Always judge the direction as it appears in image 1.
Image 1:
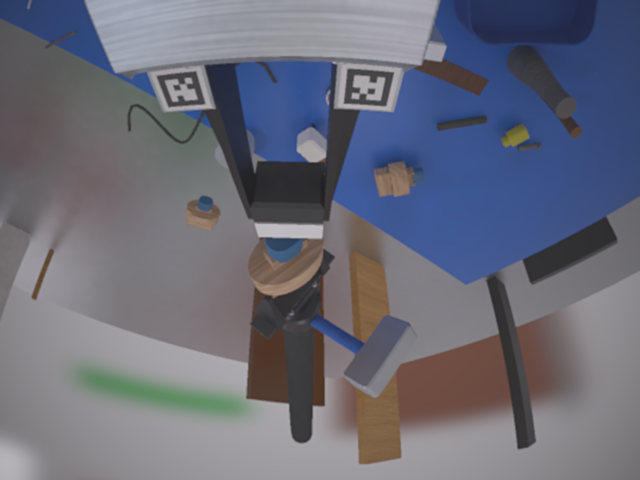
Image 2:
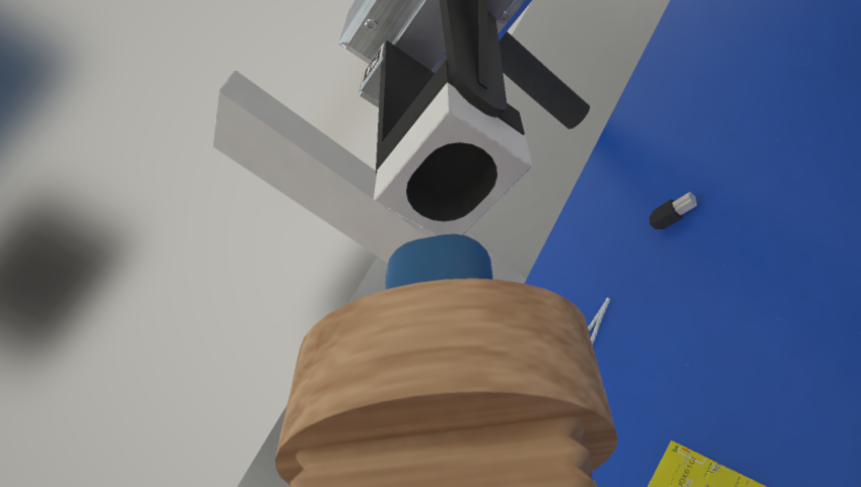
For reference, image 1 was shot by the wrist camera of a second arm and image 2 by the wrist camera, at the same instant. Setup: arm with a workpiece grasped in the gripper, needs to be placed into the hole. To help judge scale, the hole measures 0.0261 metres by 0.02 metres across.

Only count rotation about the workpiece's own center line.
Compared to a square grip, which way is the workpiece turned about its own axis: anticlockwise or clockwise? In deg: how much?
Clockwise, 13.2°

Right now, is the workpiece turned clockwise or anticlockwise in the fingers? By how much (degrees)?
Clockwise, 13.2°

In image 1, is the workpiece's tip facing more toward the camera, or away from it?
Toward
